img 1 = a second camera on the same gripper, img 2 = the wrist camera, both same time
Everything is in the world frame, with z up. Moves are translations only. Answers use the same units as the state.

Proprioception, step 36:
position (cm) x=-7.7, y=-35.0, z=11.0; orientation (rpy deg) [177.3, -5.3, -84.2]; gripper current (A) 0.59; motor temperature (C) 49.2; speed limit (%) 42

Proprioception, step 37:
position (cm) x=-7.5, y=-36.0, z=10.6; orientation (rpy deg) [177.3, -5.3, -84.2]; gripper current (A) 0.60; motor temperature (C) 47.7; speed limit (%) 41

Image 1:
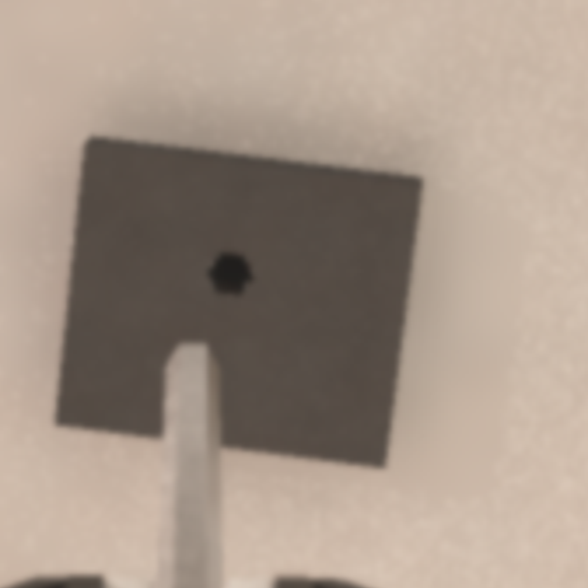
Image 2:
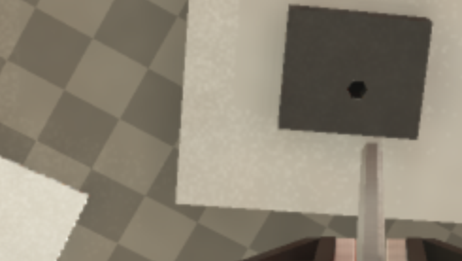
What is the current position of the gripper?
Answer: x=-7.5, y=-36.0, z=10.6
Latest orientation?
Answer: [177.3, -5.3, -84.2]
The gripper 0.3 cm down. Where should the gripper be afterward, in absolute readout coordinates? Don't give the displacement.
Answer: x=-7.5, y=-36.0, z=10.3
